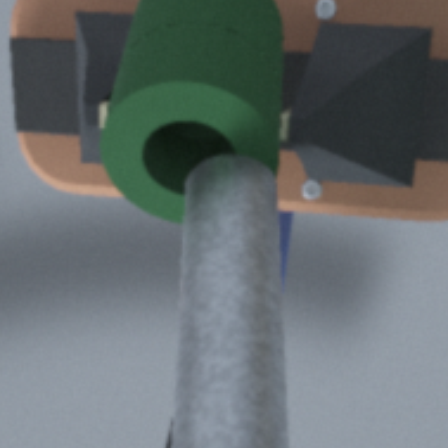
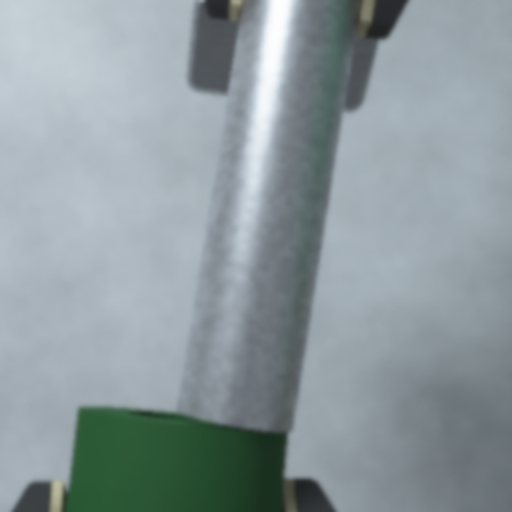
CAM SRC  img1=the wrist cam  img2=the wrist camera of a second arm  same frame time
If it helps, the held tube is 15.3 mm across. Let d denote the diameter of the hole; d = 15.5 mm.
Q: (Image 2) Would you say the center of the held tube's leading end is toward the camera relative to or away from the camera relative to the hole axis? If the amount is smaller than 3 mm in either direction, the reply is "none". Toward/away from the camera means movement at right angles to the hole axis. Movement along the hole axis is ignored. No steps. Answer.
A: toward
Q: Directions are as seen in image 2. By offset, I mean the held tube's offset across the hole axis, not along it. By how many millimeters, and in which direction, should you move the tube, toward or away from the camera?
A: 5.1 mm away from the camera
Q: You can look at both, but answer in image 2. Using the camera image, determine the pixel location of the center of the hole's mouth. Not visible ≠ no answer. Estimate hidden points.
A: [183, 417]
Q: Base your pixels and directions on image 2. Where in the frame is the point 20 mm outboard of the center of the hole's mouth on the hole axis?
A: [198, 275]
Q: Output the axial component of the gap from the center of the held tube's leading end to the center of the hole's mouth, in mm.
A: 0.8
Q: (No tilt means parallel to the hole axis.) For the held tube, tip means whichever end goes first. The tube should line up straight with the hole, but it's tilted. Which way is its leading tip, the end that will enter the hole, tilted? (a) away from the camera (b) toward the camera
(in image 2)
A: a
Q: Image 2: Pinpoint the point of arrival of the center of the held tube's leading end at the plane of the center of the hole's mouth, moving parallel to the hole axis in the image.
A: [233, 425]
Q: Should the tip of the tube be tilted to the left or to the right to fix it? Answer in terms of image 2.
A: The tip should be tilted to the right.
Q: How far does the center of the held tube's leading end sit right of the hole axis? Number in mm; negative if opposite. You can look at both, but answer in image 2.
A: 6.8
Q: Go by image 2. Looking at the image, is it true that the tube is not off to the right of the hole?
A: No
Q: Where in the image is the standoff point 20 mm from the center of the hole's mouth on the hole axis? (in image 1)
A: [176, 249]
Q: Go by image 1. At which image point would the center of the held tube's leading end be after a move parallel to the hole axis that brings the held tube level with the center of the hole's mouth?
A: [232, 186]
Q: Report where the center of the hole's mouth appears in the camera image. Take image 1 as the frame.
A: [189, 160]
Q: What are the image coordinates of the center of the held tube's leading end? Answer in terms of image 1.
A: [231, 189]
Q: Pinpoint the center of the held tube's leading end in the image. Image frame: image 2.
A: [234, 419]
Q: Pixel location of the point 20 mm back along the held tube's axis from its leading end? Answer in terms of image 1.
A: [231, 284]
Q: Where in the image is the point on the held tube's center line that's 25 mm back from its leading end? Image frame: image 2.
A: [264, 230]
